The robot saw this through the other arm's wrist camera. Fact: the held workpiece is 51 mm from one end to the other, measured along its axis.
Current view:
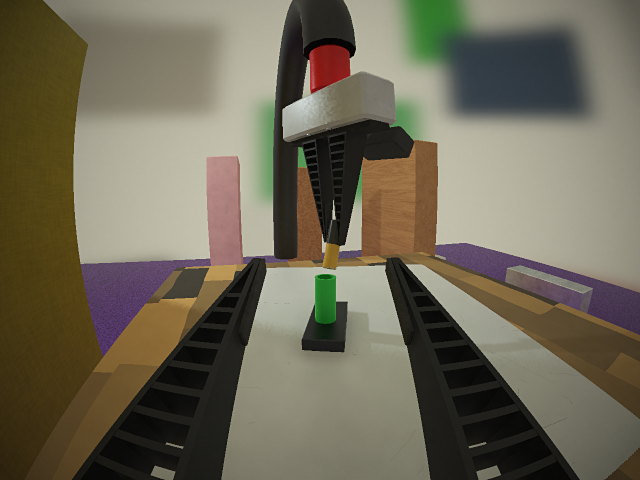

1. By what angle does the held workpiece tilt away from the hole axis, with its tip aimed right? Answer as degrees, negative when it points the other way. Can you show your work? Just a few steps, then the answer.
Tip at x=329, y=268
30 mm back along its center line: x=333, y=240
If it were straight, that would be at x=329, y=239
The difference has a component of 4.9 px right
At about 0.99 px/mm, that's 4.9 / 0.99 = 4.9 mm
Its back end leans asin(4.9 / 30) = 9° that way, so its tip points left
So: -9

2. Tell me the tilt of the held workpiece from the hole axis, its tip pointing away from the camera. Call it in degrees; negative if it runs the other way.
-19
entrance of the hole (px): x=325, y=276
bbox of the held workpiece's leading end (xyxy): [322, 267, 336, 269]
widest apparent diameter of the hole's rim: 16 px
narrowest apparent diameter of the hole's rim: 5 px
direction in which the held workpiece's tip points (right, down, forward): [-0.17, 0.97, -0.16]
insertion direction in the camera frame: [0.01, 0.99, 0.17]
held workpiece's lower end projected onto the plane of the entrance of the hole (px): x=329, y=278
